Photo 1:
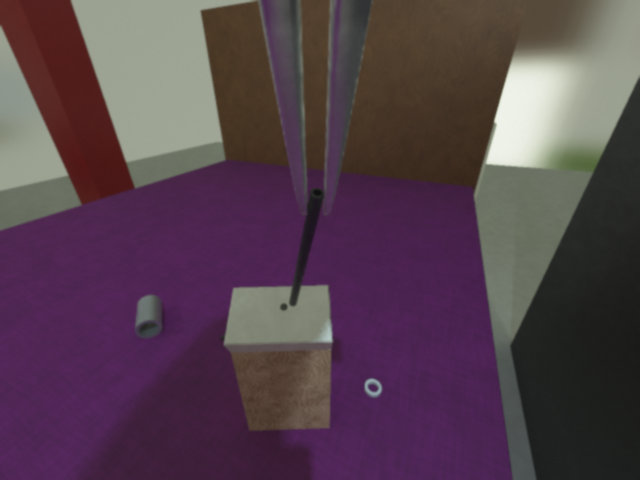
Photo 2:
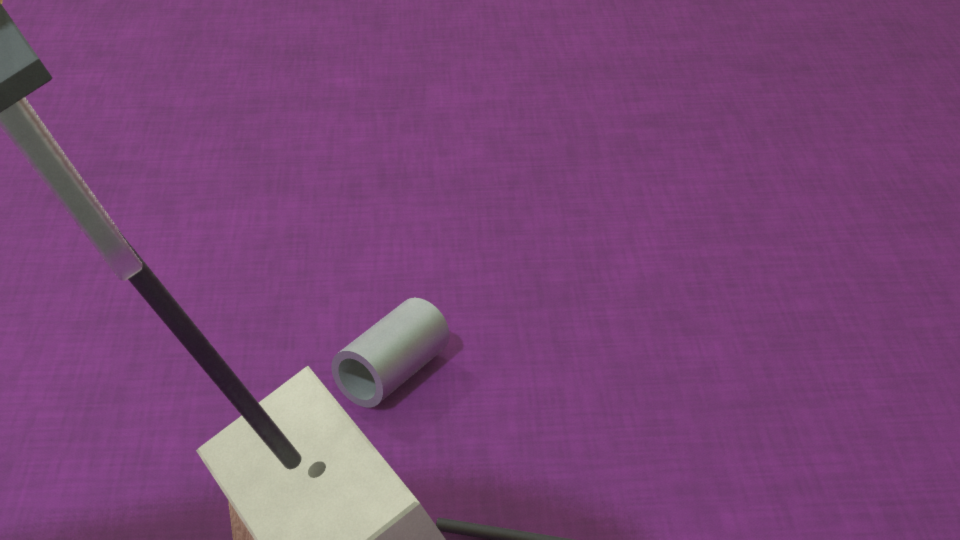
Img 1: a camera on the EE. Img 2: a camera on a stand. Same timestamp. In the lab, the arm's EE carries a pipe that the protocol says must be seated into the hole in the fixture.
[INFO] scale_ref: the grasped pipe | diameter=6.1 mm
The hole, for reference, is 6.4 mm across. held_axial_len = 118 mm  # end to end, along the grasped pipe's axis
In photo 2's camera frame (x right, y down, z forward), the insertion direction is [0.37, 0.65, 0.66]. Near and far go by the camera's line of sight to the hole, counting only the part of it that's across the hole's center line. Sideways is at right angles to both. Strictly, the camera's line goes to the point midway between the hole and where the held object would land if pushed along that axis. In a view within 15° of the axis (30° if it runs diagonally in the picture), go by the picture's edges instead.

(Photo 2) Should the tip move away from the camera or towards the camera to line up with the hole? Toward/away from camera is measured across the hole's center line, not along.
away

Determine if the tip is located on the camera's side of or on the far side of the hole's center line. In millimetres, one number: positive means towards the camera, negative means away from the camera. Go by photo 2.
+8.7
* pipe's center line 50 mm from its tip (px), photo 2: [223, 377]
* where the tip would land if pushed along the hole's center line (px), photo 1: [294, 311]
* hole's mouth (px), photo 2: [316, 469]
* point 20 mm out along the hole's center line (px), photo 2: [288, 433]
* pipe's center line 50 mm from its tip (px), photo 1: [300, 271]
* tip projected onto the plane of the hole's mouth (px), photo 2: [317, 493]
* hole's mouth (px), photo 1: [283, 306]
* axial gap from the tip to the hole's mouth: 18.0 mm

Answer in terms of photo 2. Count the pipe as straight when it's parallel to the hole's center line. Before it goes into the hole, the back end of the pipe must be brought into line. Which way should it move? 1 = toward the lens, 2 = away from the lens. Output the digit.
2
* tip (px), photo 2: [292, 460]
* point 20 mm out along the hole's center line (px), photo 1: [281, 296]
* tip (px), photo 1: [292, 302]
